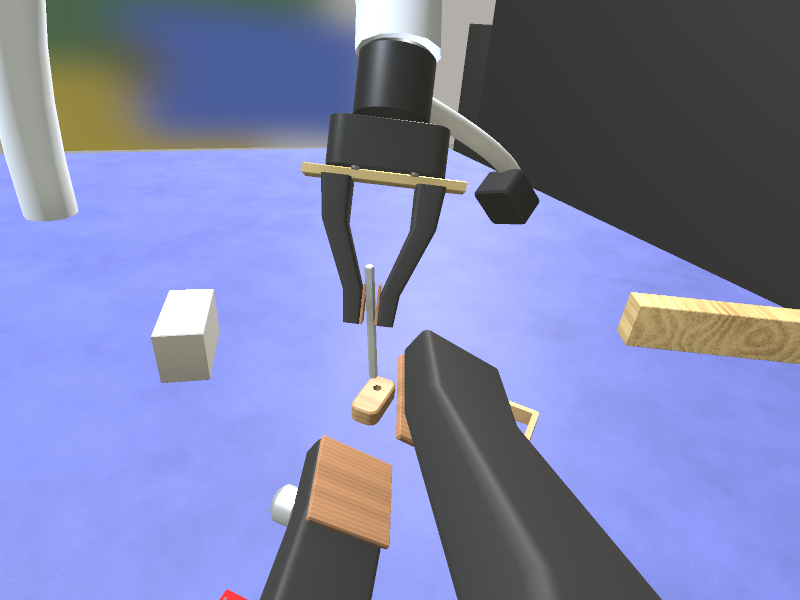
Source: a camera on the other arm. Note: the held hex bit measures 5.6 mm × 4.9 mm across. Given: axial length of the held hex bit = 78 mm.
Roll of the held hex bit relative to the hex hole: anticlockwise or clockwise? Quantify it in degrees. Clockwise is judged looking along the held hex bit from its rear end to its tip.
Can't tell exactly from this view: somewhere between 13 degrees clockwise and 27 degrees anticlockwise. I'd look again from closer, or from another side.
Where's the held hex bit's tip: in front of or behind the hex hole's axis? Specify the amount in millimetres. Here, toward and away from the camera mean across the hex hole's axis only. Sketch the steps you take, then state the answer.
Tip at [373, 376], hex hole at [377, 387]
Gap along the axis ≈ 2.0 mm
Pushed straight in, it lands at [373, 378]
Its miss has a component of 8.8 px away from the viewer
Scale that way ≈ 1.02 px/mm
Offset = 8.8 / 1.02 = 8.6 mm
Final answer: 8.6 mm behind
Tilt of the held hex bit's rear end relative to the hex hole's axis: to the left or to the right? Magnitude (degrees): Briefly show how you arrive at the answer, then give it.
Tip at [373, 376]
50 mm back along its center line: [370, 308]
If it were straight, that would be at [377, 310]
The difference has a component of 6.7 px to the left
At about 1.68 px/mm, that's 6.7 / 1.68 = 4.0 mm
Its rear end leans asin(4.0 / 50) = 5° that way, so its tip points to the right
Final answer: 5 degrees left
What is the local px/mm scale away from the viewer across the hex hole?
1.0
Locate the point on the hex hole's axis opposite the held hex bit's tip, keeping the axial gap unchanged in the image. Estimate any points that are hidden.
[377, 385]
